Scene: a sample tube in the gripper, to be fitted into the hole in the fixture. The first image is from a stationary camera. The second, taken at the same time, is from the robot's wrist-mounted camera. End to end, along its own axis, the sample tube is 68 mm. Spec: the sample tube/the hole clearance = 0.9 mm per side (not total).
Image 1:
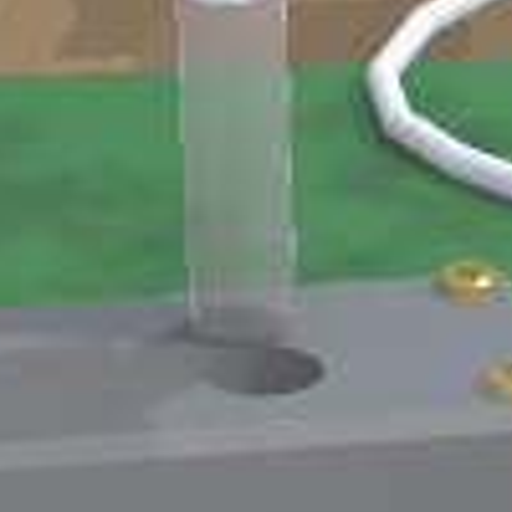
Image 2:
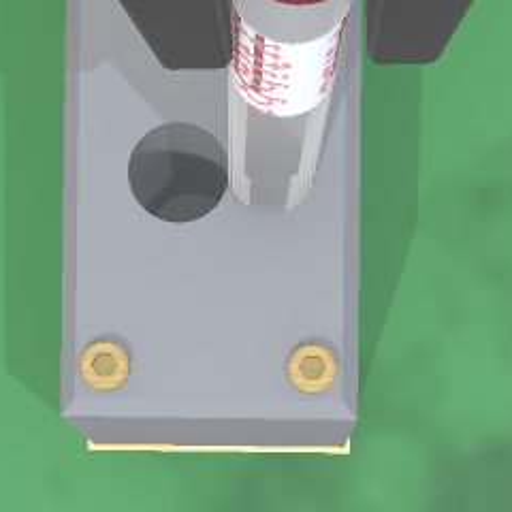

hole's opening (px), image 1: (261, 370)
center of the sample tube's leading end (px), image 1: (243, 322)
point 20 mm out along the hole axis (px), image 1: (259, 171)
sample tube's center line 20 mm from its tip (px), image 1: (235, 123)
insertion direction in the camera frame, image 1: [0.00, 0.87, 0.49]
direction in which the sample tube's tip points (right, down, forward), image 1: [0.03, 0.89, 0.46]
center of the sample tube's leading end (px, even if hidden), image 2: (270, 173)
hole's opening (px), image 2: (178, 172)
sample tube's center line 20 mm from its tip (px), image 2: (277, 113)
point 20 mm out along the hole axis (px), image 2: (165, 115)
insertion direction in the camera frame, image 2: [-0.02, 0.01, 1.00]
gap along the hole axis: 0.3 mm
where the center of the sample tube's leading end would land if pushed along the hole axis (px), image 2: (270, 174)
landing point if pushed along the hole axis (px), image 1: (243, 326)
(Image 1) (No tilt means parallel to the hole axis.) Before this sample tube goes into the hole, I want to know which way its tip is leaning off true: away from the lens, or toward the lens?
Toward the lens
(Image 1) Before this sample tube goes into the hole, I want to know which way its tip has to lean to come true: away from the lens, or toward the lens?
Away from the lens
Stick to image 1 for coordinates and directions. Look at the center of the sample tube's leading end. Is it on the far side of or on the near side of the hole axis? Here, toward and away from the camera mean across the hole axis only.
far side
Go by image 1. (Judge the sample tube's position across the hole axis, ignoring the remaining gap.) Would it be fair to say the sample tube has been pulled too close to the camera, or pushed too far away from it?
pushed
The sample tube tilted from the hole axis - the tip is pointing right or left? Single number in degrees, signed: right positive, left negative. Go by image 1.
1
